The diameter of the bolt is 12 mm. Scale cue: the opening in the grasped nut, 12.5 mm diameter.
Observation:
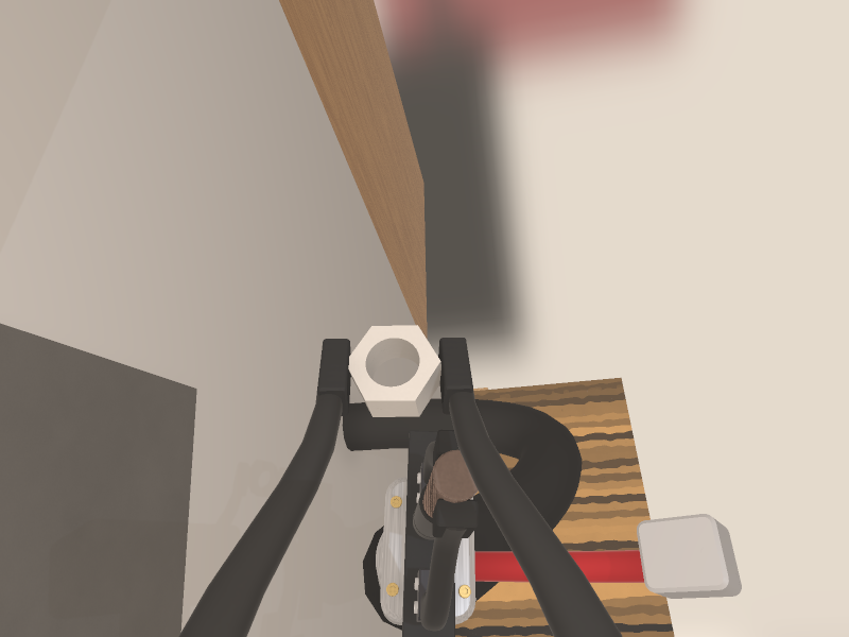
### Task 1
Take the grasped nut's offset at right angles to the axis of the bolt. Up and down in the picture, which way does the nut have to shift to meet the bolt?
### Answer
Down
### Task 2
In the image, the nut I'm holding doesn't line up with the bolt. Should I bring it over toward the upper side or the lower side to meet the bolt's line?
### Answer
lower
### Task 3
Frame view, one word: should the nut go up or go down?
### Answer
down
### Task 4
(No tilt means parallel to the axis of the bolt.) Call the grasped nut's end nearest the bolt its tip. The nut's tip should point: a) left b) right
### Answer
a
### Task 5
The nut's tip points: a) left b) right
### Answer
b
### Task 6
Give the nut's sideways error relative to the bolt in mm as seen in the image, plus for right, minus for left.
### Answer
-14.4 mm
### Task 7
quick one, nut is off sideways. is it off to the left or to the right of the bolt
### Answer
to the left
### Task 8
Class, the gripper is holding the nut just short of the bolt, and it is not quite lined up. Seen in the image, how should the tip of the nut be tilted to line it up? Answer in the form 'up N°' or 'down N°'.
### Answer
up 5.6°
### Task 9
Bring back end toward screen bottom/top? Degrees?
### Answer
Toward screen bottom, 5.6°
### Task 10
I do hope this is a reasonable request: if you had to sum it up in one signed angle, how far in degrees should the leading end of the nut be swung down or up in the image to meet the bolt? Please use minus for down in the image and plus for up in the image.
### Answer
+5.6°
